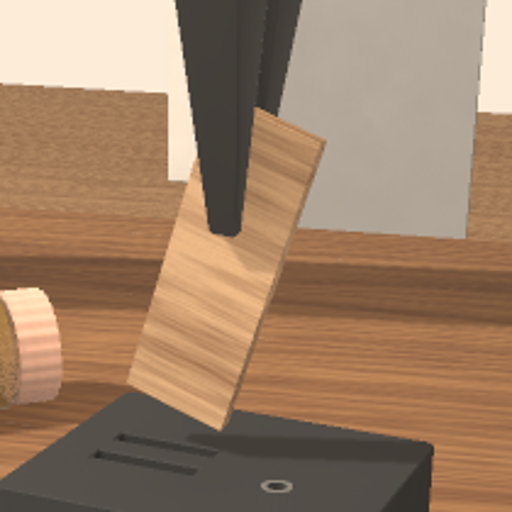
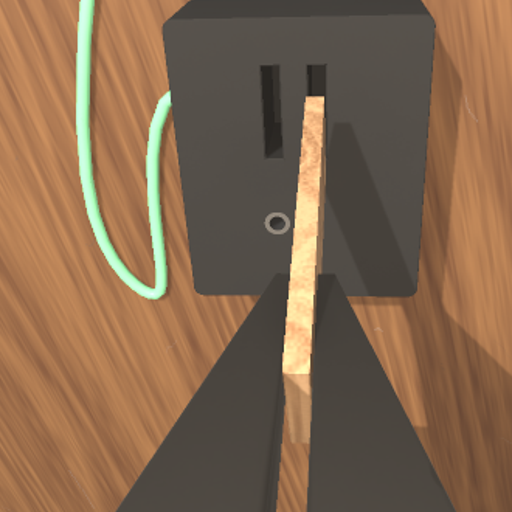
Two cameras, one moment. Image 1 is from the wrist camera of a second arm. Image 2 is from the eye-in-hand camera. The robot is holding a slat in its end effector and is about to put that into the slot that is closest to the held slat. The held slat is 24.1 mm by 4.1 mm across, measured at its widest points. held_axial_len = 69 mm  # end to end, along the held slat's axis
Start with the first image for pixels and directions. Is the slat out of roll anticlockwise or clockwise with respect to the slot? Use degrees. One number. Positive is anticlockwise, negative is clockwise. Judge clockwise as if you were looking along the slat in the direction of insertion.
0.0
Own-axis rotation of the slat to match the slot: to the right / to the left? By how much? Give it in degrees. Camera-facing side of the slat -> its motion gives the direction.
0.0 degrees
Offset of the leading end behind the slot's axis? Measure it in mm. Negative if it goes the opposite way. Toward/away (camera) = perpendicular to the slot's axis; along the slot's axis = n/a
-1.0
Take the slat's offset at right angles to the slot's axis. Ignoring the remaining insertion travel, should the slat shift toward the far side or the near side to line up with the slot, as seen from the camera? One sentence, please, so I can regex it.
It should shift toward the far side.
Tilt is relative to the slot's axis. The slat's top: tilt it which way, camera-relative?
Away from the camera.
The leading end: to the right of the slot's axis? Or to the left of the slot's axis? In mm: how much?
Right, 2.2 mm
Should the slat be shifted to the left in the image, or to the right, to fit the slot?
It should be shifted to the left.
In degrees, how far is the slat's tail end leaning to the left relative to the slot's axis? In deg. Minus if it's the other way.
-15.8
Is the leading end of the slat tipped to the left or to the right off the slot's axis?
Left
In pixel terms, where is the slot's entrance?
(166,444)
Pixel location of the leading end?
(176,404)
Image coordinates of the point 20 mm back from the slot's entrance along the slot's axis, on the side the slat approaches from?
(166,360)
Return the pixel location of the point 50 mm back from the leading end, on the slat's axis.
(243,202)
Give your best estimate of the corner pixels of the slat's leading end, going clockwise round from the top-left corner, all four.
(126,384), (134,378), (227,425), (220,431)
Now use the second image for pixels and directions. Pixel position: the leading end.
(316,138)
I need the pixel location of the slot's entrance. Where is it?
(317,113)
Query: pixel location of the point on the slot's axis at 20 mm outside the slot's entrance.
(315,144)
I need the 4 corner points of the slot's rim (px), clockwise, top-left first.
(307,65), (325,65), (326,158), (309,159)
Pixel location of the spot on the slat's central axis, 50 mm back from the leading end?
(305,313)
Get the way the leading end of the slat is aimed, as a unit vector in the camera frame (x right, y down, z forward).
[0.06, -0.71, 0.70]
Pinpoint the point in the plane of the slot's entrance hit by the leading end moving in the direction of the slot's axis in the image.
(317,123)
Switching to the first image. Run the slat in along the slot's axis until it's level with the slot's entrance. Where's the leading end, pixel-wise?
(176,446)
